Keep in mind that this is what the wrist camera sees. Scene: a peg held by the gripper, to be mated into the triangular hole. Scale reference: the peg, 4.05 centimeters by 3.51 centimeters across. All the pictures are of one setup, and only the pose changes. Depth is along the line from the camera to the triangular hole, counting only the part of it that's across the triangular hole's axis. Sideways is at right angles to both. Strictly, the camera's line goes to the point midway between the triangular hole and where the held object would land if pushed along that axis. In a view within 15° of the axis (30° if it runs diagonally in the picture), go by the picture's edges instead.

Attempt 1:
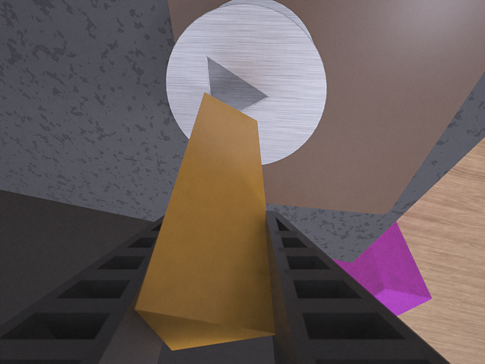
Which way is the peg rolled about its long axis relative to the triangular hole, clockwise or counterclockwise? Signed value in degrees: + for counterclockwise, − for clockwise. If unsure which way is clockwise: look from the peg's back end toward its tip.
0
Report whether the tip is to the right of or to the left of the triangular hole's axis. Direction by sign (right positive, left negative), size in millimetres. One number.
4
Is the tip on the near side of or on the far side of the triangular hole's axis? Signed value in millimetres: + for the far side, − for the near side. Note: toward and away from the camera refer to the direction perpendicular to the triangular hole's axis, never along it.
9
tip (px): (224, 120)
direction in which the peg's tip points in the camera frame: [0.00, -0.68, 0.74]

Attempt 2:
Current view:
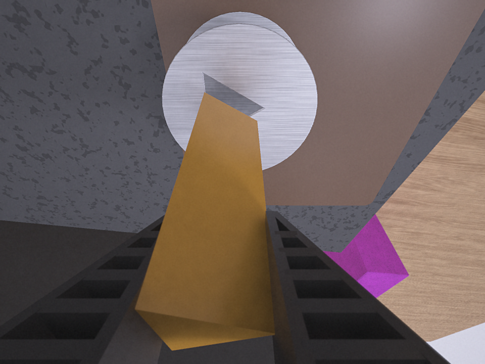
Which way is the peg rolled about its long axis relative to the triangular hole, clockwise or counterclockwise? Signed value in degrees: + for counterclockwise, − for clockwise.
0
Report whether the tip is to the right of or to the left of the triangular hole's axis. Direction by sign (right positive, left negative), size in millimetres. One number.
0
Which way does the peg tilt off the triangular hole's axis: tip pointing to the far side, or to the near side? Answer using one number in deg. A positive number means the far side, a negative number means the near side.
0
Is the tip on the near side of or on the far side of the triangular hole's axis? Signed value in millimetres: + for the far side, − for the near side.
0
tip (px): (224, 120)
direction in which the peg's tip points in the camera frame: [0.00, -0.68, 0.74]

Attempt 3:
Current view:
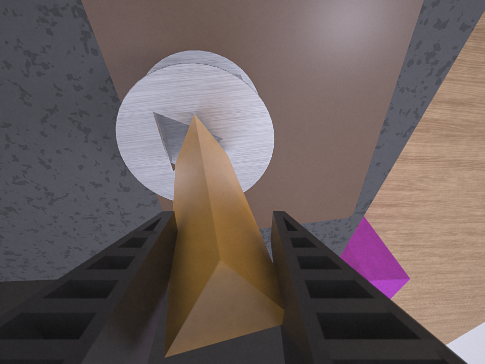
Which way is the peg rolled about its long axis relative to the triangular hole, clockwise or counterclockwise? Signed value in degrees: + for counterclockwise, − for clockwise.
-31
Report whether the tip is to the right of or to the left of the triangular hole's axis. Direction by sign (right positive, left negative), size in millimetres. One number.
12
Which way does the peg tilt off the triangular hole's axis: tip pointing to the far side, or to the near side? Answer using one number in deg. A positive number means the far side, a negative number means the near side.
8
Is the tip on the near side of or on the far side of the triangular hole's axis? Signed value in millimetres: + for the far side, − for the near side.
-4
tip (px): (199, 144)
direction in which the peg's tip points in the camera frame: [-0.22, -0.50, 0.84]

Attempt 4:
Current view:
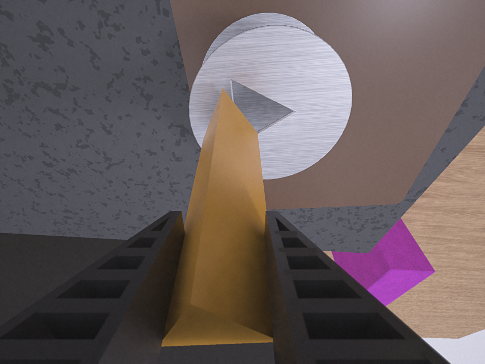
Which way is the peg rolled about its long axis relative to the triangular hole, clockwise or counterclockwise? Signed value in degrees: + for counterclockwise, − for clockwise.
-28
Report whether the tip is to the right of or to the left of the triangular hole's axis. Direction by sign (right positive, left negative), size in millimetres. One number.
-19
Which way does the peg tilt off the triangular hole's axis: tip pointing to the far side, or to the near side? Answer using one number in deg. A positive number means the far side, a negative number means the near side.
0
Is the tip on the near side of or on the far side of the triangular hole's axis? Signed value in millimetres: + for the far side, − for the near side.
0
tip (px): (228, 121)
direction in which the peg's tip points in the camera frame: [-0.01, -0.67, 0.74]

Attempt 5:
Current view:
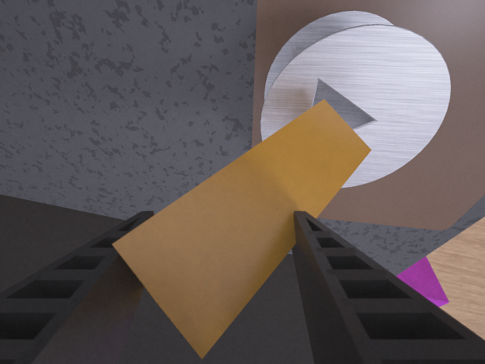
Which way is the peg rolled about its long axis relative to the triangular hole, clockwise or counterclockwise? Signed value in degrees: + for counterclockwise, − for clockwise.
0
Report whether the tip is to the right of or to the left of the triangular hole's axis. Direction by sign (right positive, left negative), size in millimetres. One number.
-2
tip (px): (333, 135)
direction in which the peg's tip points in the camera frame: [0.67, -0.52, 0.54]

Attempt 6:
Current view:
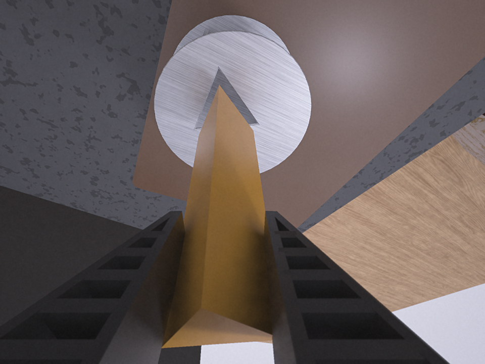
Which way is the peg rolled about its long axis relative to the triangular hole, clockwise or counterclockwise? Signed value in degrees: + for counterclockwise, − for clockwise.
0
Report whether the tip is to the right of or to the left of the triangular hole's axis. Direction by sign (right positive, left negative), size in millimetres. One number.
0
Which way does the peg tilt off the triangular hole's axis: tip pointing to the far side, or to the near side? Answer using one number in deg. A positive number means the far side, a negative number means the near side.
0
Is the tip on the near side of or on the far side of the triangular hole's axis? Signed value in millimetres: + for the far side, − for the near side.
-1
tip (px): (223, 118)
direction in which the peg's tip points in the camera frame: [-0.04, -0.69, 0.72]

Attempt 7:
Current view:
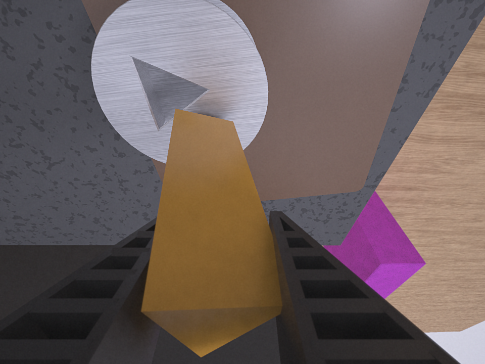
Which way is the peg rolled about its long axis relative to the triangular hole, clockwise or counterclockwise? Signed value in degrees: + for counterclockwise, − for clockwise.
7
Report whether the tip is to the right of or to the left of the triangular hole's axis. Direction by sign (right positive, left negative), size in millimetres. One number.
30
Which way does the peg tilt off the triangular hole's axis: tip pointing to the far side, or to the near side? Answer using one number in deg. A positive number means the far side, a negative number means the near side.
6
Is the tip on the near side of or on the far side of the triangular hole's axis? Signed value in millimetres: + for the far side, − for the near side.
9
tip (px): (202, 130)
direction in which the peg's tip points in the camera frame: [-0.17, -0.61, 0.78]

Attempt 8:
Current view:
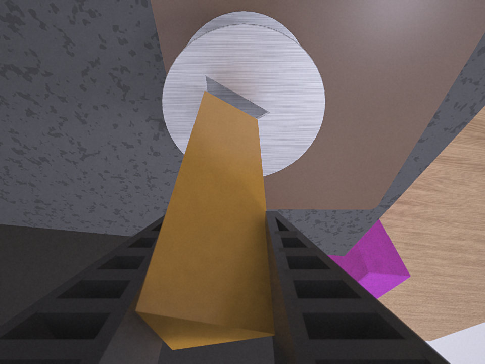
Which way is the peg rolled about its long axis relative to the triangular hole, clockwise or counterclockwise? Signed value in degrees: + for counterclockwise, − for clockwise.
0
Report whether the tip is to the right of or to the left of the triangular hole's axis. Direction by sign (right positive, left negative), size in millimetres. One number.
-3
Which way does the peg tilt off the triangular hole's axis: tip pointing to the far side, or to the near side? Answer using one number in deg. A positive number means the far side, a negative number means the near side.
0
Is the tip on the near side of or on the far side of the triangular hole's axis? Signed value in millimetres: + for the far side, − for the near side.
0
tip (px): (224, 119)
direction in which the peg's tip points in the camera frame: [0.00, -0.69, 0.73]
